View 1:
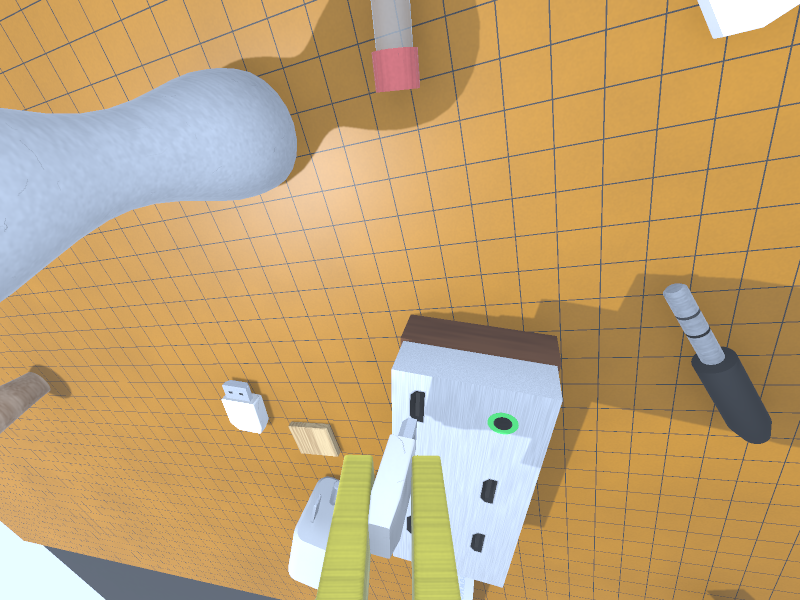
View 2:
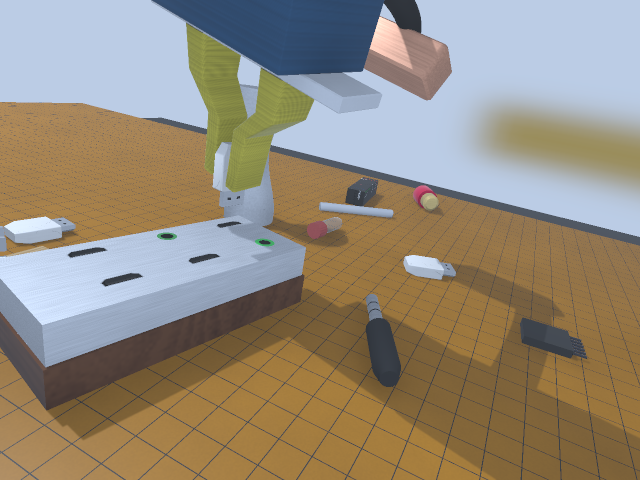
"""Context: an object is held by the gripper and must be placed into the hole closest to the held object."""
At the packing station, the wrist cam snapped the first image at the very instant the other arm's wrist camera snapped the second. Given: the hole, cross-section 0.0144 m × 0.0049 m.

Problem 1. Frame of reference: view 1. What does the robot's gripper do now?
It's lined up and straight, so slide it straight in.
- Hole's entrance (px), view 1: (417, 406)
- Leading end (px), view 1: (409, 432)
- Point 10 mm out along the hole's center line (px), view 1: (410, 430)
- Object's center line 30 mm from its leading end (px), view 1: (382, 531)
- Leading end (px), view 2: (230, 204)
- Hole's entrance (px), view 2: (228, 224)
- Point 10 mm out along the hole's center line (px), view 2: (230, 206)
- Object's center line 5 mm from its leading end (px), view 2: (231, 195)
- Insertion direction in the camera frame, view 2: [-0.16, 0.92, 0.35]
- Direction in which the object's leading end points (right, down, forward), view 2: [-0.16, 0.92, 0.36]
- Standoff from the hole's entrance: 1.11 cm
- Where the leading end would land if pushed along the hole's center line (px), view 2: (228, 224)
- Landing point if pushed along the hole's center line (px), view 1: (417, 406)
